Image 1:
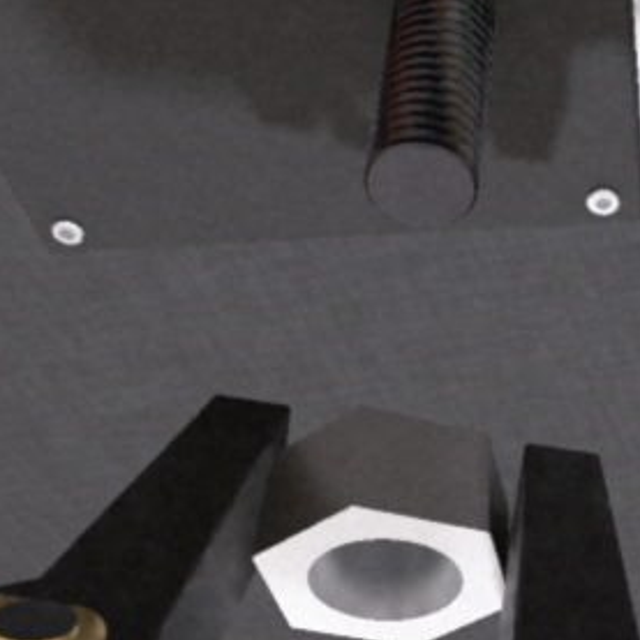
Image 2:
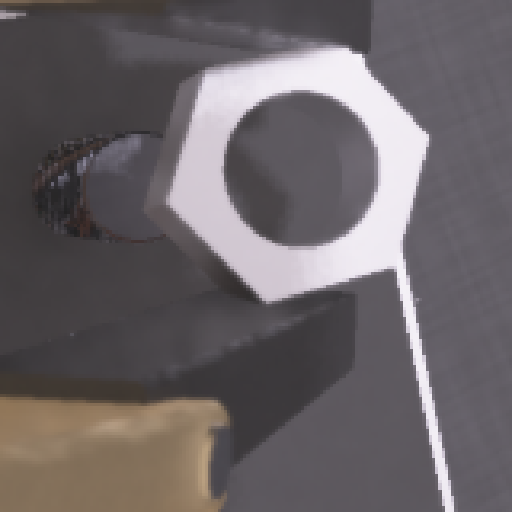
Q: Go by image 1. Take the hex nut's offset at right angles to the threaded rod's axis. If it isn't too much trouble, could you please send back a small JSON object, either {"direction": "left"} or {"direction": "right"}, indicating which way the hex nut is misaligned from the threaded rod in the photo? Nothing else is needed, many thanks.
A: {"direction": "right"}
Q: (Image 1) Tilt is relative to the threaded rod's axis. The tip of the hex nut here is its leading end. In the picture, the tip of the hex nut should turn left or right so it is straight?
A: right
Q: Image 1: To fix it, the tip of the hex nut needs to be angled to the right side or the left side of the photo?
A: It needs to be angled to the right side.
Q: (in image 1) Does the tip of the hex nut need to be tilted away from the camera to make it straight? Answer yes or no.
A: no
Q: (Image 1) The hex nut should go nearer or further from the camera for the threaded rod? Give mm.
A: Nearer, 3 mm.
